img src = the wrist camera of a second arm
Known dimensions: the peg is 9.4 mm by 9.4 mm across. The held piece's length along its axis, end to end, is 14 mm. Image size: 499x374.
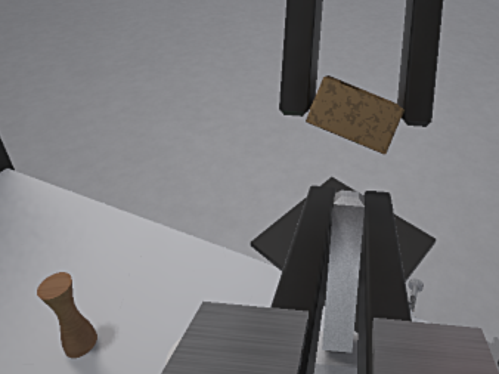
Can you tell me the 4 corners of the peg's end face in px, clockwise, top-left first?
(341, 190), (358, 191), (358, 197), (340, 195)
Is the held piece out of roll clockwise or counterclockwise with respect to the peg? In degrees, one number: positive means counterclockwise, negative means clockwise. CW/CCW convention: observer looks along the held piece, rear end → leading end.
0
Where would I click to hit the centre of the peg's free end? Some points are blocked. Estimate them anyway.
(349, 193)
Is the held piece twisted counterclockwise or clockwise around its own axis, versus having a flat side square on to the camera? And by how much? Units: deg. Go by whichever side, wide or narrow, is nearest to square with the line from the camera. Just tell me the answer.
counterclockwise, 2°
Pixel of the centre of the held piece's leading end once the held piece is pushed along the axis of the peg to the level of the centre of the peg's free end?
(342, 186)
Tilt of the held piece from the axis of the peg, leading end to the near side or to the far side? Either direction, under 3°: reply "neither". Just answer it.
neither
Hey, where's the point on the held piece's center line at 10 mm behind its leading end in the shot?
(358, 103)
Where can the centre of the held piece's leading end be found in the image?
(346, 132)
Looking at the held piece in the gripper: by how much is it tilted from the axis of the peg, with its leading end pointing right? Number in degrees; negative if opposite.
-18
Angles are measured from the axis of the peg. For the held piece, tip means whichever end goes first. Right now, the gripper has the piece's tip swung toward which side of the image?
Left
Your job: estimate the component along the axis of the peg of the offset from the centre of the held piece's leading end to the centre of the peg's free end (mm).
18 mm
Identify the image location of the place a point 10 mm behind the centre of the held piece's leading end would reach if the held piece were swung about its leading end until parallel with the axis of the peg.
(348, 101)
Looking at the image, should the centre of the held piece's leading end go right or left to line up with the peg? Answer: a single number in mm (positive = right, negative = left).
3
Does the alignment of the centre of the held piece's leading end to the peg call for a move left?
no
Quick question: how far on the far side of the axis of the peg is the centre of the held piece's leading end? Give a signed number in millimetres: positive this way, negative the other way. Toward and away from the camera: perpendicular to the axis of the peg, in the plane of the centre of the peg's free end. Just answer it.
6
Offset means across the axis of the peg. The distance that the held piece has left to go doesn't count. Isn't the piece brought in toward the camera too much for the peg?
No
